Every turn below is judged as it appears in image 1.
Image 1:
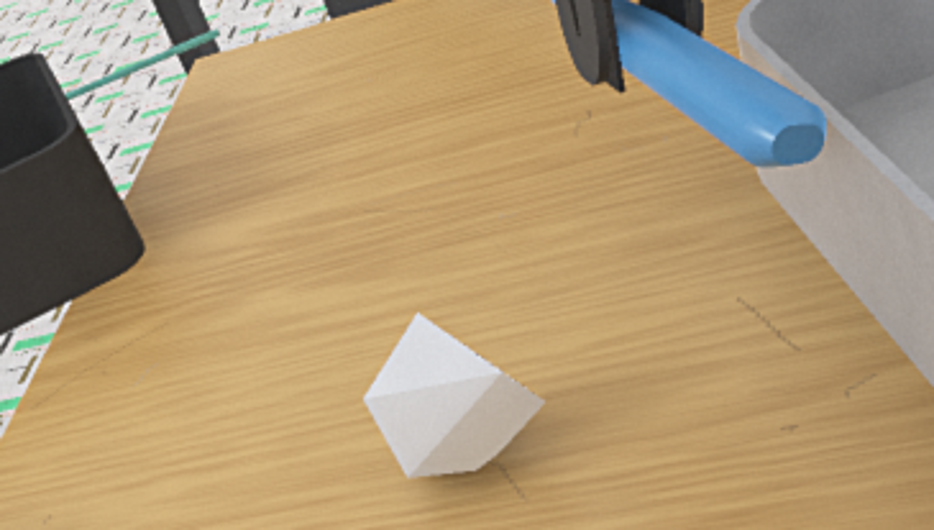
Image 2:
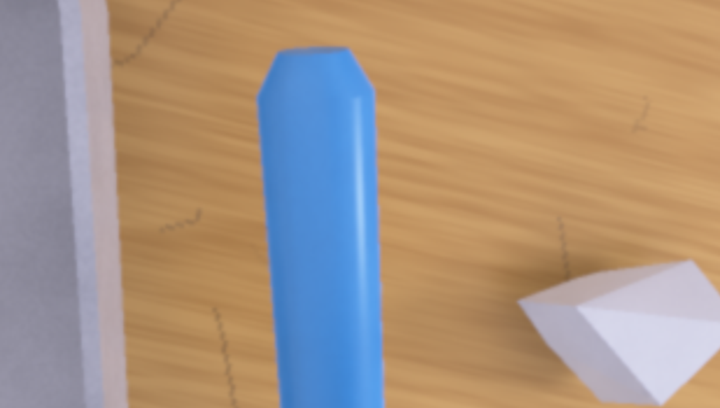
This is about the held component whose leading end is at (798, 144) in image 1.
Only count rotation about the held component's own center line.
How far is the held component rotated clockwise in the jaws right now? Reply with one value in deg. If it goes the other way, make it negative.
14
